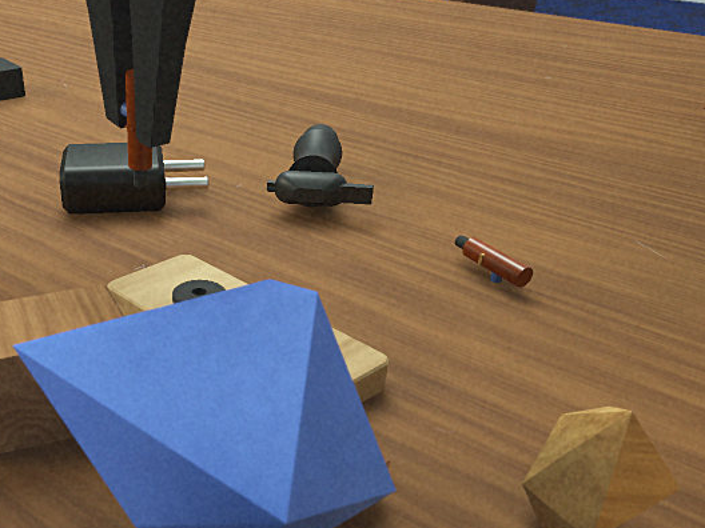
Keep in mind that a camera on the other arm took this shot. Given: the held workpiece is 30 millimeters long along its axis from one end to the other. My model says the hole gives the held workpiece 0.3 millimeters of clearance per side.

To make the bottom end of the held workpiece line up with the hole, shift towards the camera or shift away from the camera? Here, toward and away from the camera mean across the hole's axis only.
towards
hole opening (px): [199, 291]
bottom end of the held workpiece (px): [140, 184]
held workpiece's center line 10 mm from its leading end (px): [140, 149]
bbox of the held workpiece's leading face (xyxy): [133, 181, 147, 187]
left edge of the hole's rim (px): [191, 291]
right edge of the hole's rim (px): [207, 291]
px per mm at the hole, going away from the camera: 1.7
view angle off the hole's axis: 62°
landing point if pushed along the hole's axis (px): [145, 269]
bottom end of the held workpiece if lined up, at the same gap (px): [198, 203]
